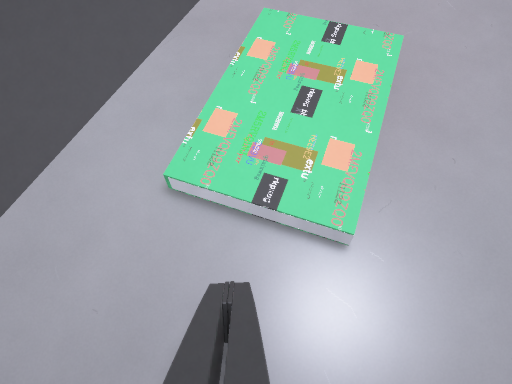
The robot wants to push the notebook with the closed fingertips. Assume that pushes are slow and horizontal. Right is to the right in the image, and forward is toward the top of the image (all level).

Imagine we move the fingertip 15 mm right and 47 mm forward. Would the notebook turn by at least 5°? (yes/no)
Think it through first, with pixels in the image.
The push goes from (230, 299) to (269, 188).
In the image, it goes mostly up.
The center of mass is at (298, 104).
The push's line passes through the center of mass.
Pushing up, through the center of mass, slides it with almost no turn.
Answer: no

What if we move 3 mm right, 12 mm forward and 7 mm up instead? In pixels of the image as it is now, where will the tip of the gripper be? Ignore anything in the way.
(239, 262)

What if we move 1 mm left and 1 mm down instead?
(228, 300)
